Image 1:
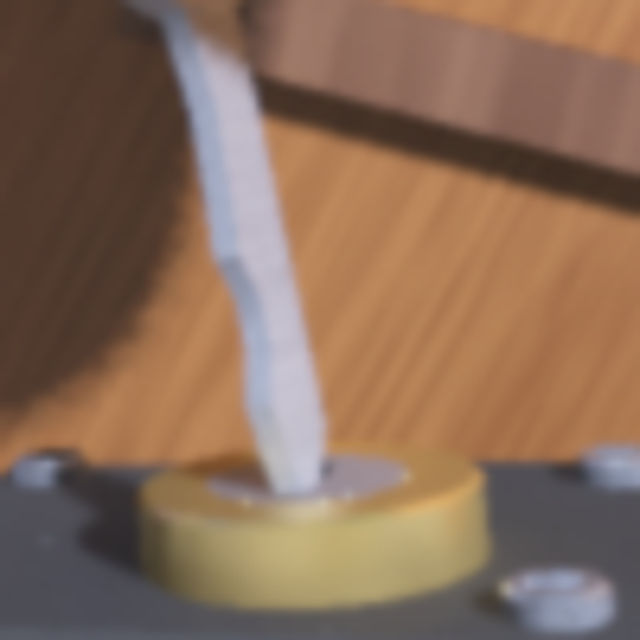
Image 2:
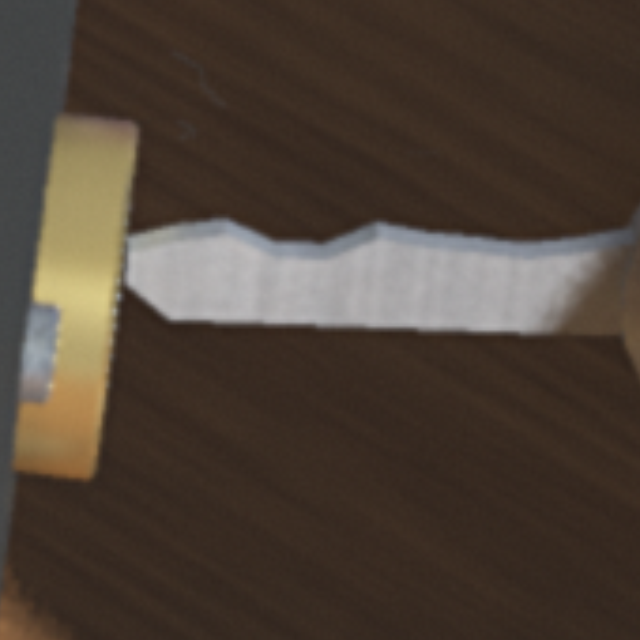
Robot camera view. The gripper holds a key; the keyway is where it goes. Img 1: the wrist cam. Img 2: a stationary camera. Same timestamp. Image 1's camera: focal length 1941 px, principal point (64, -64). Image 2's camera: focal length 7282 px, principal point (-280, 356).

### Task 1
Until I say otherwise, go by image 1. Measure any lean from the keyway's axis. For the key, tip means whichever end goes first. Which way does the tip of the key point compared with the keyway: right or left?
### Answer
Right

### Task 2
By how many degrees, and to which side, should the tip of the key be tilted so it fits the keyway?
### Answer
6.8° to the left

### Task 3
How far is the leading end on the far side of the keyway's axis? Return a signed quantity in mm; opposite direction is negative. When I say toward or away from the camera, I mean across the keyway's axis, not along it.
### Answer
-4.1

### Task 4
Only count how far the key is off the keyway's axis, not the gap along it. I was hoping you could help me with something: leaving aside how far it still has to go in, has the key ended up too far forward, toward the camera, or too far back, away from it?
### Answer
forward

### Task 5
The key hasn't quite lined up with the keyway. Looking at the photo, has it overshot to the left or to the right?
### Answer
It has overshot to the left.

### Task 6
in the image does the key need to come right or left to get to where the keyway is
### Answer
right

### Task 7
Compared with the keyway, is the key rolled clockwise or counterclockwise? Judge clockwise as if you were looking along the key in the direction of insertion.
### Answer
Clockwise
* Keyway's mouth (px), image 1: (307, 478)
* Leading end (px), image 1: (297, 488)
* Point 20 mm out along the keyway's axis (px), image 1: (279, 181)
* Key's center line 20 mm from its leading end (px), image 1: (233, 187)
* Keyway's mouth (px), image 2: (116, 301)
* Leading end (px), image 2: (126, 260)
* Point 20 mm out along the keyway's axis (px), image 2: (427, 340)
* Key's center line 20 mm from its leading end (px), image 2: (439, 272)
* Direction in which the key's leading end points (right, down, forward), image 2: [-1.00, -0.04, -0.03]
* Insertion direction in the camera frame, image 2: [-0.99, -0.13, 0.05]
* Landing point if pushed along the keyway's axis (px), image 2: (121, 259)
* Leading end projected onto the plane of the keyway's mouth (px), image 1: (298, 493)

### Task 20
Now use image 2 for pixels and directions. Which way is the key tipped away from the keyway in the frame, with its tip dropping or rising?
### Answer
dropping

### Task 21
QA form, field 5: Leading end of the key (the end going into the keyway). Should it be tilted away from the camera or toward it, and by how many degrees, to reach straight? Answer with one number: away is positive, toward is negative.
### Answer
4.8°

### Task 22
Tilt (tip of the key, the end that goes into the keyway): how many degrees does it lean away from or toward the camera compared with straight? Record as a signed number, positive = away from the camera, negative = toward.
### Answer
-4.8°
